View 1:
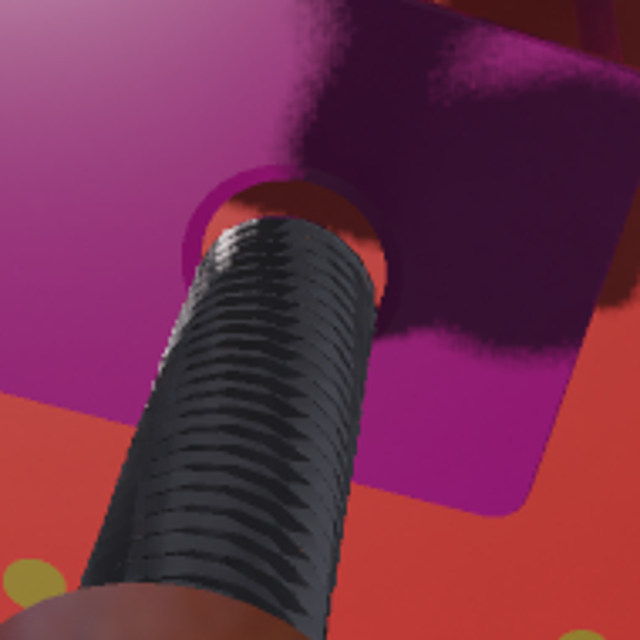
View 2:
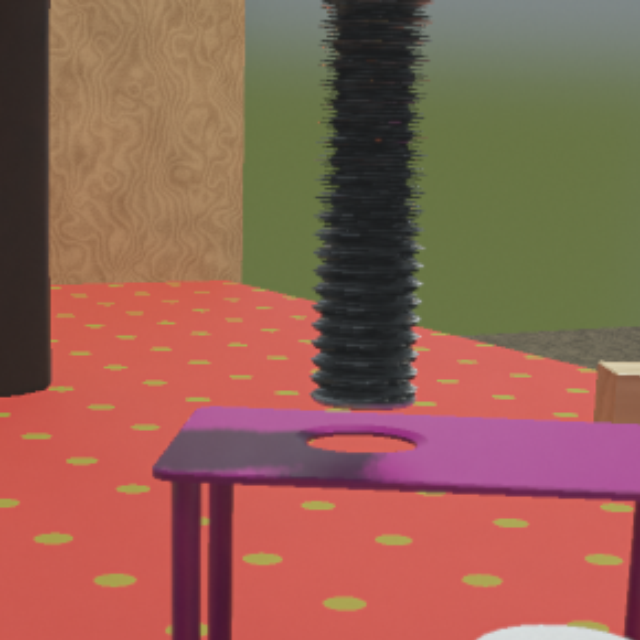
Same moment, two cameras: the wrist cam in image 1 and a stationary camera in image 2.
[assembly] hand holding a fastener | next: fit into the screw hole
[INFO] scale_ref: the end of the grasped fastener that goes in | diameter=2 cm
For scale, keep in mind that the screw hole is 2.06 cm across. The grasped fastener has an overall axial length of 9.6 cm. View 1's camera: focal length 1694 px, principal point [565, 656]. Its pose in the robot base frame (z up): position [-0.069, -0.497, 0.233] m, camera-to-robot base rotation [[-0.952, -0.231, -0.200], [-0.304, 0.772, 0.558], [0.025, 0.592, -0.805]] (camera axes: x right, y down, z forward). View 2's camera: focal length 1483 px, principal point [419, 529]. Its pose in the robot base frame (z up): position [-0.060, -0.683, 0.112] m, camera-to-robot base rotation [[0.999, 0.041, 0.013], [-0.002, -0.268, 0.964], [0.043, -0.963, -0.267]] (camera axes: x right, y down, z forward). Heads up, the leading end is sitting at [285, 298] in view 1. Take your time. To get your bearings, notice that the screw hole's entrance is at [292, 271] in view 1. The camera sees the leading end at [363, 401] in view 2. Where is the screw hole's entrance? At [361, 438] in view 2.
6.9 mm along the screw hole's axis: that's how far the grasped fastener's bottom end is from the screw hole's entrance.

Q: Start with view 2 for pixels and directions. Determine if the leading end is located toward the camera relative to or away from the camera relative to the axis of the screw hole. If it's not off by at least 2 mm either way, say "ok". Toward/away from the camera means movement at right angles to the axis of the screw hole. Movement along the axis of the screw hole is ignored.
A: ok

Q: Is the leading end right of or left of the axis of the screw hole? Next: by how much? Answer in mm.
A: 0.0 mm
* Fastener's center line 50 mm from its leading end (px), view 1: [221, 548]
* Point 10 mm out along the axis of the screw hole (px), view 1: [283, 310]
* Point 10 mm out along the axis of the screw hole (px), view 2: [363, 384]
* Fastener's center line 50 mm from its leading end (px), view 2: [372, 117]
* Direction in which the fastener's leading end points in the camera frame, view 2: [-0.04, 0.96, 0.27]
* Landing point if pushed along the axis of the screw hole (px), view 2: [361, 438]
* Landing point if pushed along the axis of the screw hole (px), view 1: [292, 272]
